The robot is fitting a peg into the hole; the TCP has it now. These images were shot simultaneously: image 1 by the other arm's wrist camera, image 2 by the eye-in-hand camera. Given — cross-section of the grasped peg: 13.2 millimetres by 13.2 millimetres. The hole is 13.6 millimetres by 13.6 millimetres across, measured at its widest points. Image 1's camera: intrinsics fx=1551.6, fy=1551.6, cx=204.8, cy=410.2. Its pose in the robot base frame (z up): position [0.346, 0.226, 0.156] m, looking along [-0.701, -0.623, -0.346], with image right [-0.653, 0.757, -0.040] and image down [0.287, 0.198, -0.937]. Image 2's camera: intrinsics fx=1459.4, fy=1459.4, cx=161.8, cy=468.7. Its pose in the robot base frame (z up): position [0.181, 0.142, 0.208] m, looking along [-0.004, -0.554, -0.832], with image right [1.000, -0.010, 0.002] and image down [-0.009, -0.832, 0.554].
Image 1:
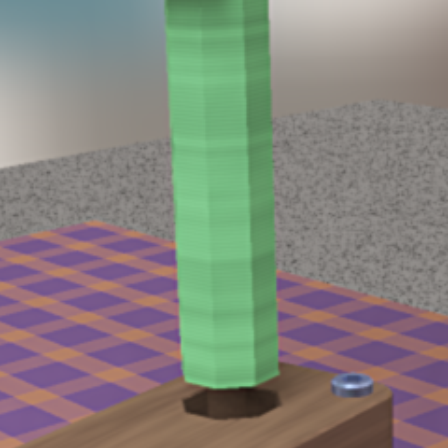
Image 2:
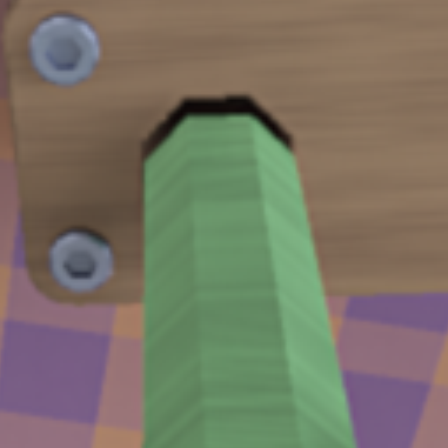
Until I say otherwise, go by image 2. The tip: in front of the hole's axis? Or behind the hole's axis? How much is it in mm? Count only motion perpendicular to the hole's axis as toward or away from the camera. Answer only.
0.0 mm
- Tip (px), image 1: [230, 371]
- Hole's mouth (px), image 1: [231, 401]
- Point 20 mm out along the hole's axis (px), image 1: [226, 267]
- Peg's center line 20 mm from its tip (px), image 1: [224, 235]
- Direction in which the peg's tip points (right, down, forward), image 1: [0.04, 0.94, 0.35]
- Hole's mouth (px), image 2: [217, 168]
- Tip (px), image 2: [220, 188]
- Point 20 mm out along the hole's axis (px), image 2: [225, 263]
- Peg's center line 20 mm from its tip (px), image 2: [229, 288]
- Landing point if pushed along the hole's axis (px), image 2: [218, 169]
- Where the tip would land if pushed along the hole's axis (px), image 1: [231, 401]
